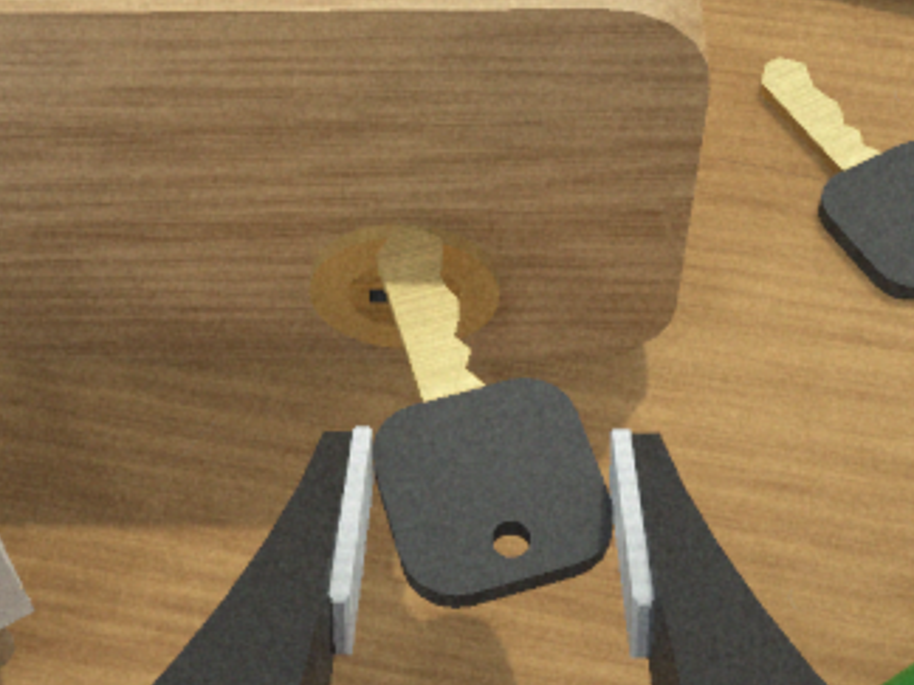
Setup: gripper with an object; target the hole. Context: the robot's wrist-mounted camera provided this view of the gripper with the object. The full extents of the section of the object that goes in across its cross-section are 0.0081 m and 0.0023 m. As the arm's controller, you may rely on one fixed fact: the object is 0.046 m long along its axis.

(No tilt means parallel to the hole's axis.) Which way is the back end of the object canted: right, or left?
It's canted right.
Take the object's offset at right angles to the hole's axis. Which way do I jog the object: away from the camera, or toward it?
away
